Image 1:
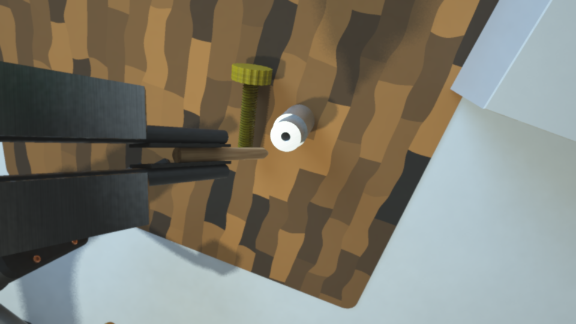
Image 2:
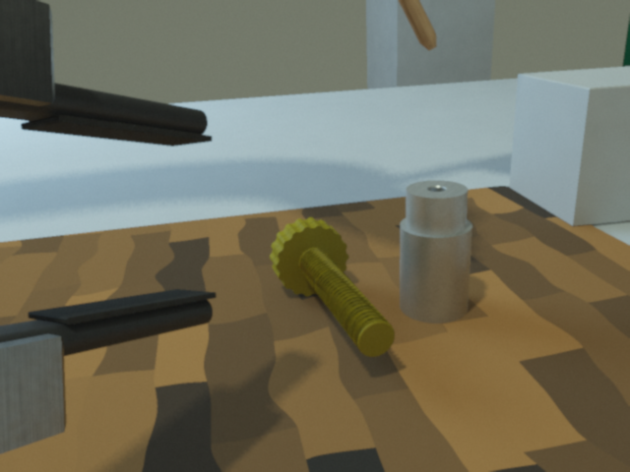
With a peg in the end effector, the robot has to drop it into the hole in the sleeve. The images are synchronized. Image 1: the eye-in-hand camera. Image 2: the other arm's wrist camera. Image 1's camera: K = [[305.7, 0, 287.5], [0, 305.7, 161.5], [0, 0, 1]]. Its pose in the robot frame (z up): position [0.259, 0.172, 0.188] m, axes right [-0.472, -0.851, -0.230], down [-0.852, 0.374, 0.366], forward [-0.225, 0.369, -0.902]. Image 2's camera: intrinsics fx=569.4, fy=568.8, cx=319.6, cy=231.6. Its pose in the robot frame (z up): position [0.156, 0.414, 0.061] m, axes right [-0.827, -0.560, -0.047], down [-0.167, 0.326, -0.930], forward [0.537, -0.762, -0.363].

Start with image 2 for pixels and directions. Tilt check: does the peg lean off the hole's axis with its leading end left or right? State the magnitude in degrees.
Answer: 28° right
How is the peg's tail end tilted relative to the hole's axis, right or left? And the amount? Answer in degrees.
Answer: 28° left
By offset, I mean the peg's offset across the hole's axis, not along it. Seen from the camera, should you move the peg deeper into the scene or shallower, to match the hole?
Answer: Shallower
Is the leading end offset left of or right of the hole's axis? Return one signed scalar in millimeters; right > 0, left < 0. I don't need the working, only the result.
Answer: -2.4
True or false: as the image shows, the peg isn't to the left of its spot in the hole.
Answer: False
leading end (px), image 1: (266, 153)
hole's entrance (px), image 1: (285, 136)
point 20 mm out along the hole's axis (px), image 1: (277, 146)
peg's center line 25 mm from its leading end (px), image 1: (231, 153)
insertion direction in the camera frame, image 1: [0.23, -0.37, 0.90]
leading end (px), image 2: (432, 48)
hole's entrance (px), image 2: (436, 188)
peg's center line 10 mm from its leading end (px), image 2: (418, 19)
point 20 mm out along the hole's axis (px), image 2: (438, 129)
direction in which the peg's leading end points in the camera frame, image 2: [0.50, 0.83, 0.24]
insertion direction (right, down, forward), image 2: [0.05, 0.93, 0.36]
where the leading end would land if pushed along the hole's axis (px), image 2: (429, 184)
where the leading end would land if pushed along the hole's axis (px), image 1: (286, 129)
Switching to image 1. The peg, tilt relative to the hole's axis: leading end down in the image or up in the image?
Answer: down
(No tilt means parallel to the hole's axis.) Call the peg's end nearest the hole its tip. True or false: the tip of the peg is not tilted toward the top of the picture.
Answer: True
